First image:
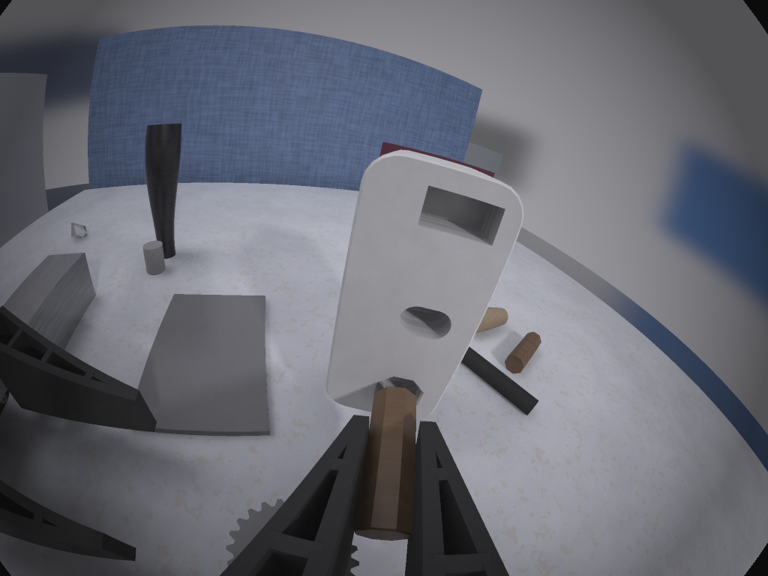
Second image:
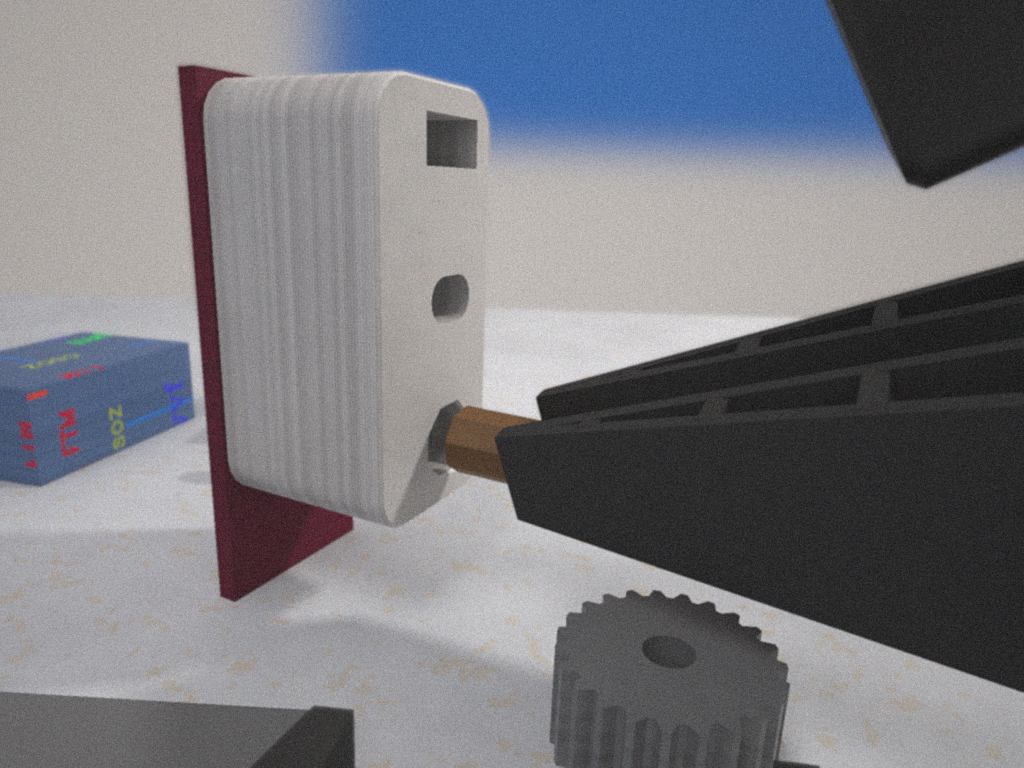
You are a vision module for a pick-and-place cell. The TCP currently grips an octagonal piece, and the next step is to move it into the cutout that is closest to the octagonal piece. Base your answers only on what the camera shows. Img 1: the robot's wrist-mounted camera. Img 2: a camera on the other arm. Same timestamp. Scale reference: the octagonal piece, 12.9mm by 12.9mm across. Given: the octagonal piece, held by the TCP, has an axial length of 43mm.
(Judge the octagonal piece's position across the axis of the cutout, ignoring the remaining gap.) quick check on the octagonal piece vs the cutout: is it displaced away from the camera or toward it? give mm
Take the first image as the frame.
toward the camera, 1 mm
